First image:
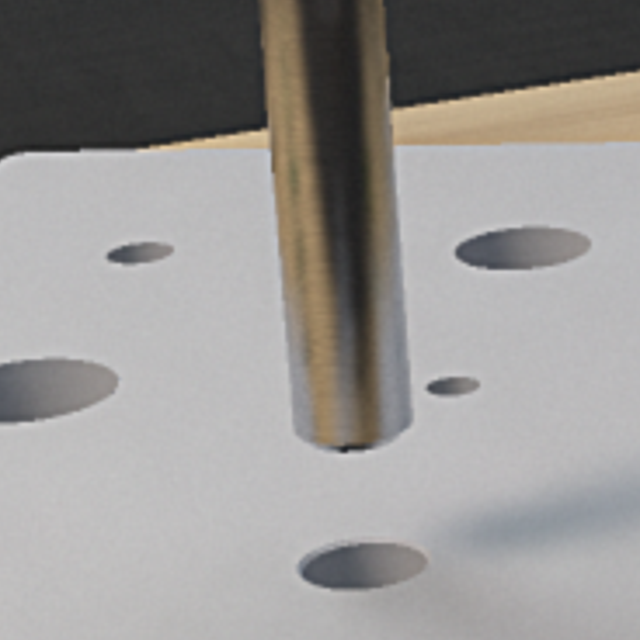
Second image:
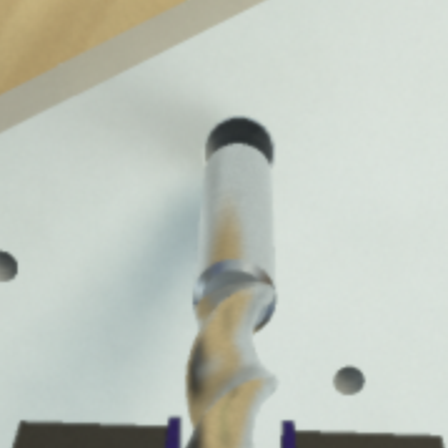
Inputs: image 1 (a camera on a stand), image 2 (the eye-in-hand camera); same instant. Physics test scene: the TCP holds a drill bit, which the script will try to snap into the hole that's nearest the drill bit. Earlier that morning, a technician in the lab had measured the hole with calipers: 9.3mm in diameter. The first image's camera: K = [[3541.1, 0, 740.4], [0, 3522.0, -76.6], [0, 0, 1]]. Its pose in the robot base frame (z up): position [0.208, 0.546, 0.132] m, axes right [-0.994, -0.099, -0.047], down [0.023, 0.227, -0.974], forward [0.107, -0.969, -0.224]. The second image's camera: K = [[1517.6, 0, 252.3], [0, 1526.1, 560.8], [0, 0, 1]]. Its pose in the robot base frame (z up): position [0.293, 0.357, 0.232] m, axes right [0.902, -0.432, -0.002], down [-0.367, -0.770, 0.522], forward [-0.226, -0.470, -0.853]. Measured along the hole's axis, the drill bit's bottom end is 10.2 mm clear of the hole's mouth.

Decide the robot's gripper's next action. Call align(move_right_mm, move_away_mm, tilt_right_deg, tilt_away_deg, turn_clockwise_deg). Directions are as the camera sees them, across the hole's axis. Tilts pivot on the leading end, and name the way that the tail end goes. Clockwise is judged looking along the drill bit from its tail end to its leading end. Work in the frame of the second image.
align(0.0, 0.1, 0, 0, 0)
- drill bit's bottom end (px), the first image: x=354, y=434
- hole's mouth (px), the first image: x=364, y=562
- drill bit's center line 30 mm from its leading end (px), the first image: x=324, y=44
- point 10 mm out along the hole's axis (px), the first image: x=355, y=437
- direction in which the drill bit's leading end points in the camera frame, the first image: [0.05, 0.97, 0.22]
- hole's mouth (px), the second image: x=238, y=153
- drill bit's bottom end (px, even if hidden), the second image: x=237, y=175
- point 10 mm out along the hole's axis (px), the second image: x=238, y=175
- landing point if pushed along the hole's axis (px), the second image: x=238, y=152
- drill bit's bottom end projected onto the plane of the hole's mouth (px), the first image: x=364, y=563

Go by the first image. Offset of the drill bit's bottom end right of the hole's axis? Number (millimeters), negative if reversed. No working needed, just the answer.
0.0
